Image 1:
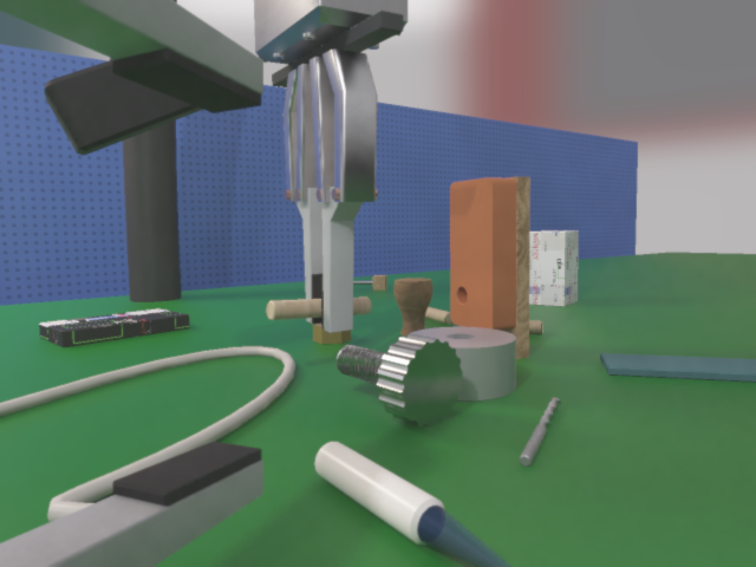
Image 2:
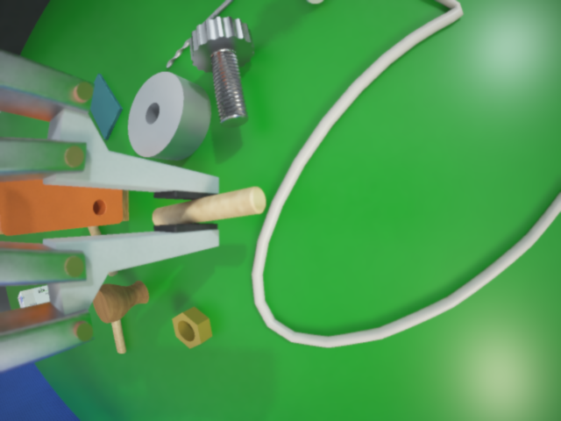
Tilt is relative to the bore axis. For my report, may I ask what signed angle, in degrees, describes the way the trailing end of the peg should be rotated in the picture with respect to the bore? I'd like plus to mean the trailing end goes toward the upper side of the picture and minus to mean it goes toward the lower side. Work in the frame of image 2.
-8.7°

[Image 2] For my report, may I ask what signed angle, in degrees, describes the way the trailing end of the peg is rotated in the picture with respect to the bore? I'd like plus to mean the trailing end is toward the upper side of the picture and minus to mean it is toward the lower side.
+8.7°

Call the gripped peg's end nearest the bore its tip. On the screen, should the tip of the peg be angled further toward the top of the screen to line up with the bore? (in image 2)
Yes

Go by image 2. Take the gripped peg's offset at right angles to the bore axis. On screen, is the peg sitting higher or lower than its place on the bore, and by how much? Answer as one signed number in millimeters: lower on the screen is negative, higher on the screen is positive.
-3.1 mm

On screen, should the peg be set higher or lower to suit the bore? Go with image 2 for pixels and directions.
higher

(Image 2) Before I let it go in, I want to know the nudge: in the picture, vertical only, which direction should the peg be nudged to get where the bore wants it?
Up

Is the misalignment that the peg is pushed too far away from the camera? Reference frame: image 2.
Yes

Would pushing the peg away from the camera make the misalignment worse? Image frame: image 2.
Yes

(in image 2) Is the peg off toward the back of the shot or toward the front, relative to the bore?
Toward the back

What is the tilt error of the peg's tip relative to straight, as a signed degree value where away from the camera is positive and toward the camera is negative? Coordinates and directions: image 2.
+4.4°
